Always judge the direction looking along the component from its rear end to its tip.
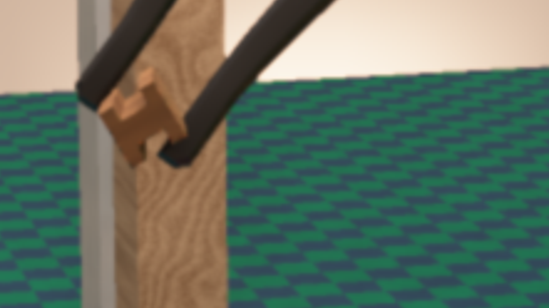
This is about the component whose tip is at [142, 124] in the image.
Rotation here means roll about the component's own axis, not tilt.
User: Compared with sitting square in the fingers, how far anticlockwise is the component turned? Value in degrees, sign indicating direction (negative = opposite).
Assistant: +23

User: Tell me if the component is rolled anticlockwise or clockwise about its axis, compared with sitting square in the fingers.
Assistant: anticlockwise
